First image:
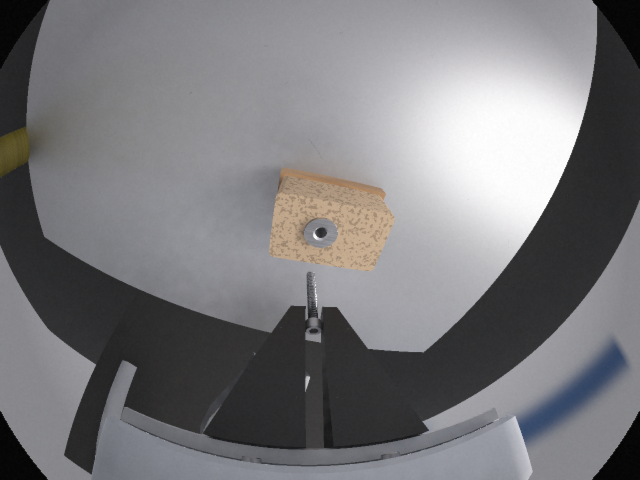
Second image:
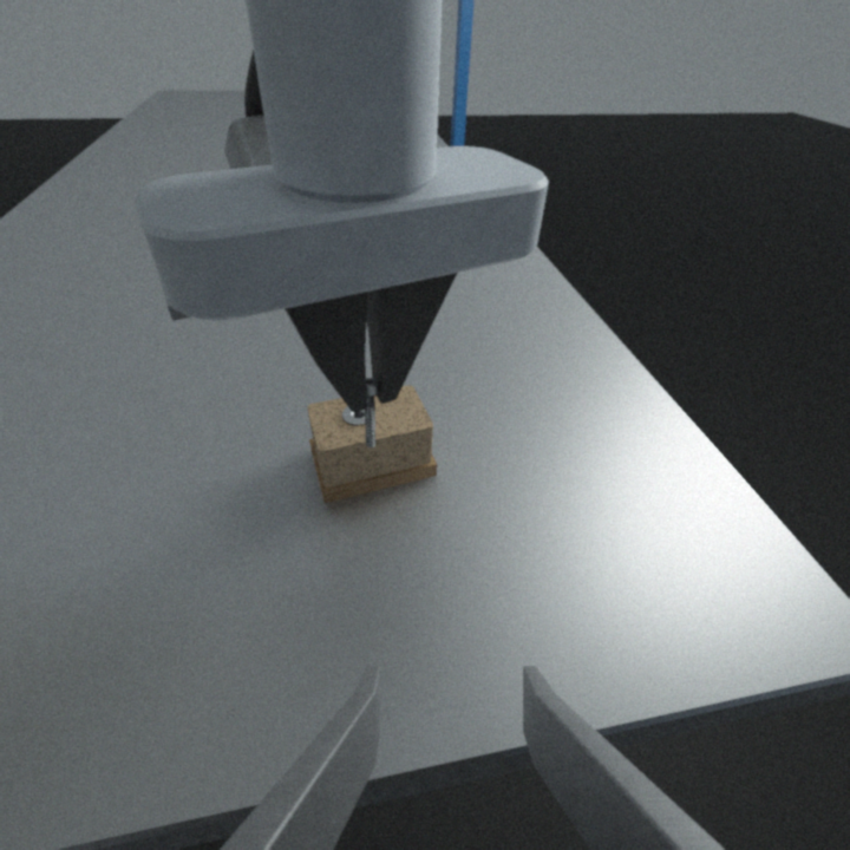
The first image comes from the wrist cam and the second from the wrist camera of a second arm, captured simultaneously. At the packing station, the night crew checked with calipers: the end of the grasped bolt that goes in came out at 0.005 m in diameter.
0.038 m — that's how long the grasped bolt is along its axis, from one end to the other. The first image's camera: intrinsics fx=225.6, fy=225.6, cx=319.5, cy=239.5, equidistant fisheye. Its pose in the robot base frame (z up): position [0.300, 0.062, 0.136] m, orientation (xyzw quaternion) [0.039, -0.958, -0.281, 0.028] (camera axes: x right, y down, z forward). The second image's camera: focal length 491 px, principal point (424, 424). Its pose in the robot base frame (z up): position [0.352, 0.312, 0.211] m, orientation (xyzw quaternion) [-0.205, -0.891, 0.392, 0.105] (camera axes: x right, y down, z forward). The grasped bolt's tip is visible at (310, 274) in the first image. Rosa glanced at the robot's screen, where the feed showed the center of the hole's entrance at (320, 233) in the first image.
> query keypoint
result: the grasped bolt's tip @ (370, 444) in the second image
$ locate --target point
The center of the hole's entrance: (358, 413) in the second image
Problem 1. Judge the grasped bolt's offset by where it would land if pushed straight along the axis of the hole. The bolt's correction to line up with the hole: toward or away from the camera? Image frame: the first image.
Toward

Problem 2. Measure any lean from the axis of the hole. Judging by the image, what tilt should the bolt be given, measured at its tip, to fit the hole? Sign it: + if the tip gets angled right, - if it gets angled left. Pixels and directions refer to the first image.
2°

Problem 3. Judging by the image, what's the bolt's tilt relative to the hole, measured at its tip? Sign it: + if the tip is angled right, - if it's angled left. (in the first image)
-2°
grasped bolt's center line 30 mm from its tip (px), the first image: (312, 316)
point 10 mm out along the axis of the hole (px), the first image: (321, 245)
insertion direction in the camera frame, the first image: [-0.03, -0.54, 0.84]
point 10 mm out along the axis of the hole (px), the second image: (357, 399)
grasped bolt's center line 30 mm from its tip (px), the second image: (369, 396)
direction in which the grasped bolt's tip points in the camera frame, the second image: [-0.06, 0.75, 0.66]
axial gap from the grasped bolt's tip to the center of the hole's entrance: 1.4 mm
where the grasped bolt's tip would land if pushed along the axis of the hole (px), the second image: (370, 446)
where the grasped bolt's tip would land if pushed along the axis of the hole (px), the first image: (310, 272)
